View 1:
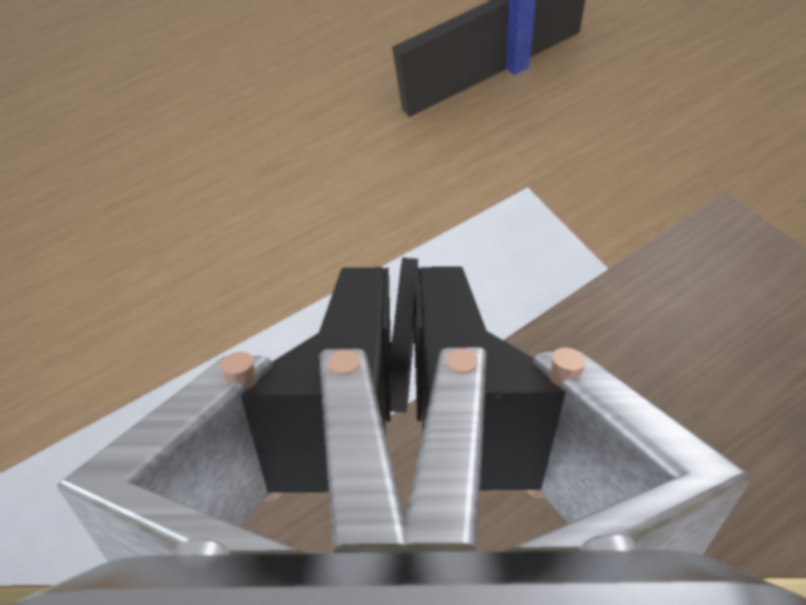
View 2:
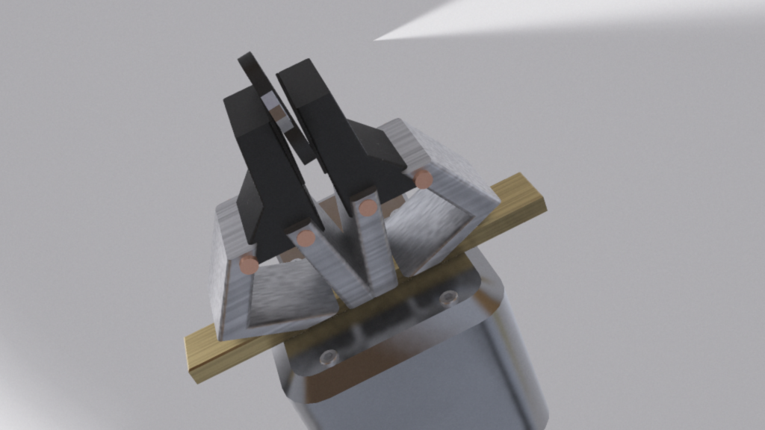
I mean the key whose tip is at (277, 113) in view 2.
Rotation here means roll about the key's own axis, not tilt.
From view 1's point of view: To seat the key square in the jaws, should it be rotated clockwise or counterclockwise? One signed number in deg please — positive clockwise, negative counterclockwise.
-6

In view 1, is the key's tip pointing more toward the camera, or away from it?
Away

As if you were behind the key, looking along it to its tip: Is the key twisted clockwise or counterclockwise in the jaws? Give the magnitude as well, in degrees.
Clockwise, 6 degrees

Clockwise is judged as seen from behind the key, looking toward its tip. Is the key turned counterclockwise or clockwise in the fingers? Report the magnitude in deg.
Clockwise, 6 degrees
